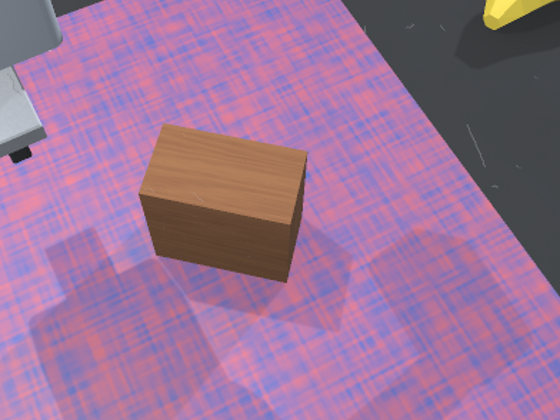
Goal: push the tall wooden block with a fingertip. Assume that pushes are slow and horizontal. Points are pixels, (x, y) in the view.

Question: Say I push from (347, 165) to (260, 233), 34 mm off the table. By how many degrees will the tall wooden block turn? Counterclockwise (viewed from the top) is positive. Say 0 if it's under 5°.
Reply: -26
